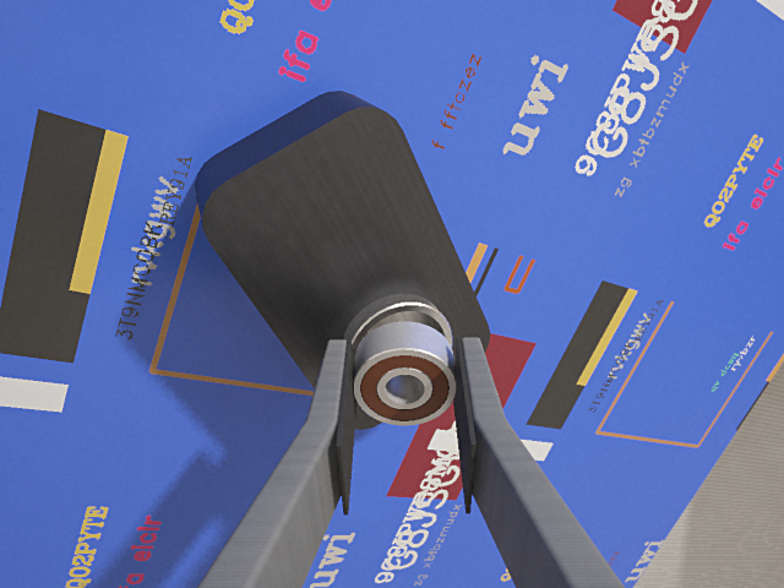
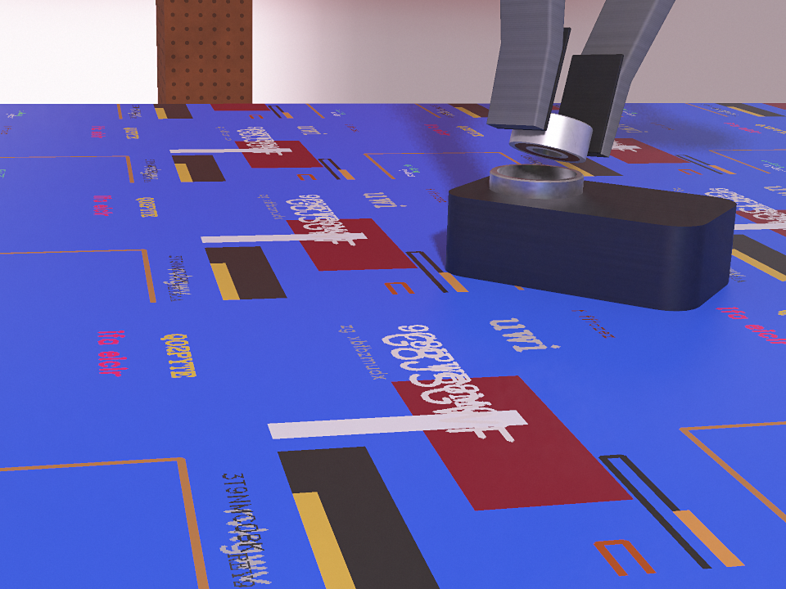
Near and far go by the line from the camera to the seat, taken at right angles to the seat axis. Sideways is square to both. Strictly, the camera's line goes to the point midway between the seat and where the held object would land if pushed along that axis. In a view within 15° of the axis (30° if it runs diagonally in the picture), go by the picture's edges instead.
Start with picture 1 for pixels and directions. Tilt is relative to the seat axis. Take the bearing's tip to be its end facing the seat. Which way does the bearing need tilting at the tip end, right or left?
Left

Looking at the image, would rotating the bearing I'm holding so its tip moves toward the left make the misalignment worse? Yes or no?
No

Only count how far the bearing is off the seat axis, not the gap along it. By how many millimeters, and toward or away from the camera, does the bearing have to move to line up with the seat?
2.6 mm away from the camera.
